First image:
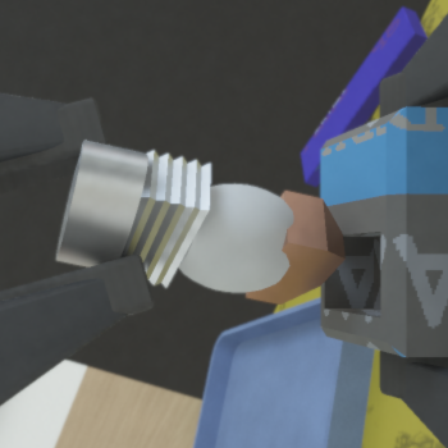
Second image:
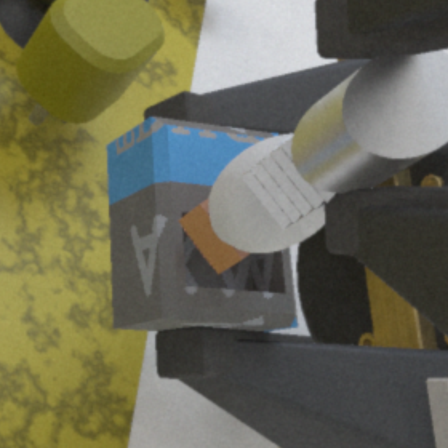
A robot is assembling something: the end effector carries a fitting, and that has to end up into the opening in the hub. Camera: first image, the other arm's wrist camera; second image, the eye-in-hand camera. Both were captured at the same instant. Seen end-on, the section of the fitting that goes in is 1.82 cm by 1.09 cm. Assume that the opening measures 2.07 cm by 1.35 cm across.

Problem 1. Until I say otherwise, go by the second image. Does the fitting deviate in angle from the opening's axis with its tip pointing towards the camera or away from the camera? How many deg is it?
towards, 4°

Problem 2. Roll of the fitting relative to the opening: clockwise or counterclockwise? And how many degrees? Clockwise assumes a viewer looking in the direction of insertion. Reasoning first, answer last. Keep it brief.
Across its tip, its midline runs from [203, 224] to [222, 249]
Matched to the opening, that would run from [210, 222] to [216, 251]
So it's rolled about 33° counterclockwise
So: counterclockwise, 33°

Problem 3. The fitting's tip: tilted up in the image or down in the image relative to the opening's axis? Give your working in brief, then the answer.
Tip at [213, 236]
30 mm back along its center line: [322, 160]
If it were straight, that would be at [328, 197]
The difference has a component of 37.9 px up in the image
At about 6.82 px/mm, that's 37.9 / 6.82 = 5.6 mm
Its rear end leans asin(5.6 / 30) = 11° that way, so its tip points down in the image
So: down

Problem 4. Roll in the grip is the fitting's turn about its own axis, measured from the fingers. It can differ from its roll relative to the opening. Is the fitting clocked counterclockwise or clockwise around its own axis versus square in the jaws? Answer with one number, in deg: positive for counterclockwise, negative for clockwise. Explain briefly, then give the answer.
Across its tip, its midline runs from [203, 224] to [222, 249]
Square in the fingers, that would run from [208, 222] to [218, 251]
So it's rolled about 24° counterclockwise
So: 24

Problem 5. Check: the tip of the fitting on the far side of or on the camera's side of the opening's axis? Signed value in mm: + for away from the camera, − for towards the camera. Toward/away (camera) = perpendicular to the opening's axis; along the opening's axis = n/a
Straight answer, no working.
-3.8

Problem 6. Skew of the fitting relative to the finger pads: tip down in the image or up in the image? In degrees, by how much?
down, 26°
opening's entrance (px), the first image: [350, 273]
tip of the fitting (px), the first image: [331, 260]
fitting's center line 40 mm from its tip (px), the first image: [112, 213]
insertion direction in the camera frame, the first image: [1.00, 0.00, 0.09]
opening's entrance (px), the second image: [234, 252]
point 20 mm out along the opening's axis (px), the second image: [307, 230]
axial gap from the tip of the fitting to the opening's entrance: 1.1 mm
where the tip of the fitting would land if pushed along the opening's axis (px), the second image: [209, 238]
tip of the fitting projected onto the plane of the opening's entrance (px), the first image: [337, 260]
